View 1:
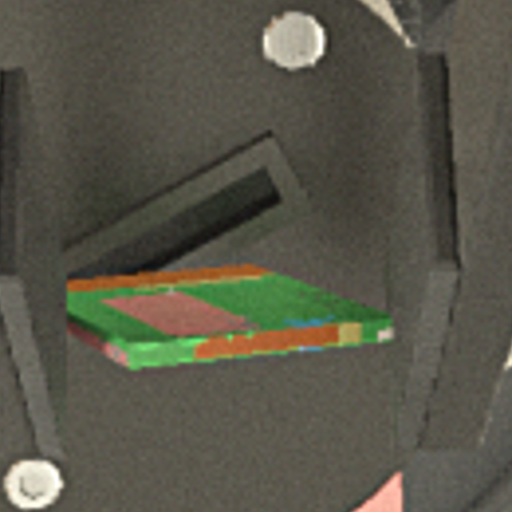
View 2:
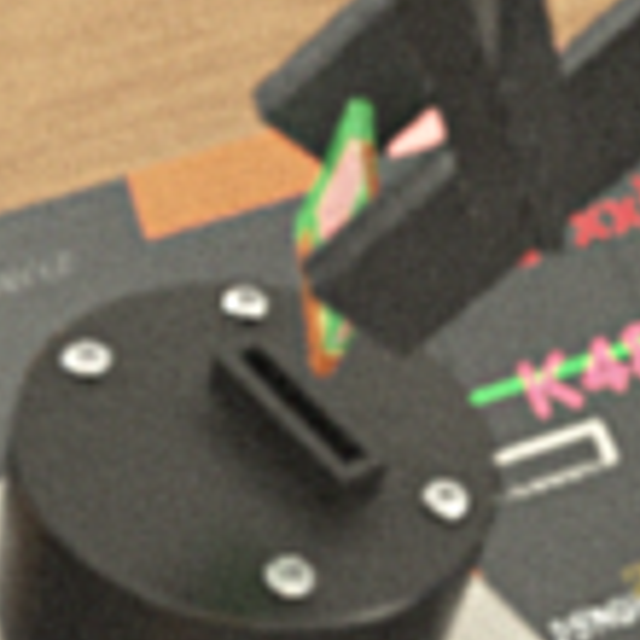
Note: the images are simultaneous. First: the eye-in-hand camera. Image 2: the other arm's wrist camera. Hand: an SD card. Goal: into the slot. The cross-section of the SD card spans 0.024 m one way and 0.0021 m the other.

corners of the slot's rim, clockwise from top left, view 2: (234, 353), (258, 344), (369, 455), (345, 465)
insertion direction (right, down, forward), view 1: [0.07, -0.27, 0.96]
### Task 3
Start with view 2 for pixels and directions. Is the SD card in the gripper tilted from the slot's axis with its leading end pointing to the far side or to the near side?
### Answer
far side
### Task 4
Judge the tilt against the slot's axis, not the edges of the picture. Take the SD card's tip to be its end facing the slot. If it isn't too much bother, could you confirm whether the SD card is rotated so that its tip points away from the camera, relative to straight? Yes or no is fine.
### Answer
Yes
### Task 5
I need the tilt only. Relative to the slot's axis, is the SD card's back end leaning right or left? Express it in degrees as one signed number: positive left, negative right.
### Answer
-7
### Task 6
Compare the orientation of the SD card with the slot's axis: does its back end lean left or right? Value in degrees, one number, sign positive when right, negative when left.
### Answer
+7
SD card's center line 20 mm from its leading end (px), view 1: (212, 318)
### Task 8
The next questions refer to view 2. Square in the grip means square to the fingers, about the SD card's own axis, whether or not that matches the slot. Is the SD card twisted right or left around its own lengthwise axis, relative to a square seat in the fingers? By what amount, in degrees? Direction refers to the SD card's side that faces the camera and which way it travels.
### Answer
0°
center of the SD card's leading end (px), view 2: (311, 299)
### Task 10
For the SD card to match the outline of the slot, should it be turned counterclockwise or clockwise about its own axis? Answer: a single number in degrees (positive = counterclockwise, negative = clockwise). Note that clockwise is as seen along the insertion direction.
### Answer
+27
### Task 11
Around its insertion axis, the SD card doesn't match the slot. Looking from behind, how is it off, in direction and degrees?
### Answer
Clockwise by 27°
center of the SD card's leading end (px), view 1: (136, 285)
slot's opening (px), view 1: (165, 243)
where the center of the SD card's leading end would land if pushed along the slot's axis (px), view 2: (288, 392)
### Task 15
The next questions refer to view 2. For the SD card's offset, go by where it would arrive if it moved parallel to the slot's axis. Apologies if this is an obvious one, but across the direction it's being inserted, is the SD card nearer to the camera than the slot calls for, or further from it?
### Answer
further
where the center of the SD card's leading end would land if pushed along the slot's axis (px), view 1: (143, 257)
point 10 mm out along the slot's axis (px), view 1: (162, 258)
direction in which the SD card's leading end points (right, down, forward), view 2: [-0.36, 0.46, 0.81]
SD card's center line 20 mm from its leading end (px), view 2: (347, 229)
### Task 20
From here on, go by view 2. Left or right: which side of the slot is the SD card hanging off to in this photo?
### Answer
left
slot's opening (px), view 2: (300, 403)
